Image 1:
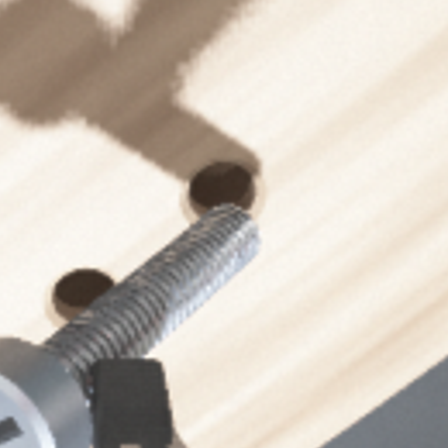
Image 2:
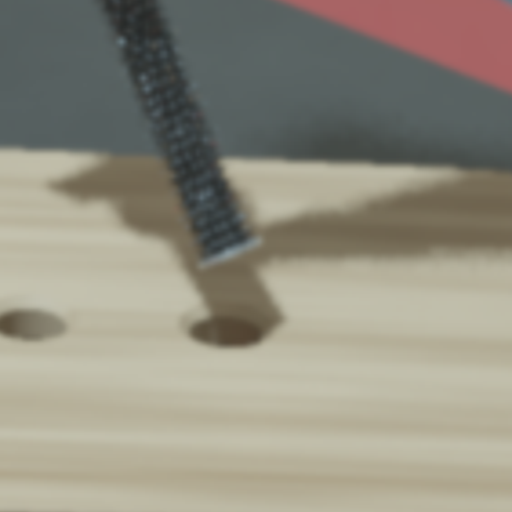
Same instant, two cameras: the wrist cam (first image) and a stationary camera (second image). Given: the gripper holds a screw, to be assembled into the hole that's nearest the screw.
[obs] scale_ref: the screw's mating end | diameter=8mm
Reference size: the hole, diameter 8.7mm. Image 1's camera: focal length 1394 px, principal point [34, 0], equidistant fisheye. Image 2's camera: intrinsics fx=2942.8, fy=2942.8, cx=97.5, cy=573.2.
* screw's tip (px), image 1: [233, 233]
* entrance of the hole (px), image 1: [223, 197]
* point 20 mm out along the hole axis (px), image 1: [246, 278]
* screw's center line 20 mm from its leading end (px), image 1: [149, 304]
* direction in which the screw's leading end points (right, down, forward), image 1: [0.56, -0.25, 0.79]
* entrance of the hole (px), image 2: [226, 325]
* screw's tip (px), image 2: [230, 256]
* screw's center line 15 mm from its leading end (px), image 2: [180, 131]
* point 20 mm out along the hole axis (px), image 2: [238, 166]
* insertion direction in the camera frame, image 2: [-0.04, 0.83, 0.55]
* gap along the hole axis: 9.0 mm
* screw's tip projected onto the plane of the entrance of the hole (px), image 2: [225, 326]
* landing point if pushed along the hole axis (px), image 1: [223, 199]

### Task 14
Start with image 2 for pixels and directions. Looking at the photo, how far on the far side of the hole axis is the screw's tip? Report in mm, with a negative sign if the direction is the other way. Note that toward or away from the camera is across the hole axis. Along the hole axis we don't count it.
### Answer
-0.2

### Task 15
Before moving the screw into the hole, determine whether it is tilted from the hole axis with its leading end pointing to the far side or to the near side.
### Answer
near side

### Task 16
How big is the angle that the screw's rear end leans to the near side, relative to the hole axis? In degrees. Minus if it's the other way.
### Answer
-24

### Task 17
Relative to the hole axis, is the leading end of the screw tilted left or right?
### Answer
right

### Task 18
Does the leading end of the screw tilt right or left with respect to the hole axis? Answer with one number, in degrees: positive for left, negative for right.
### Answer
-26
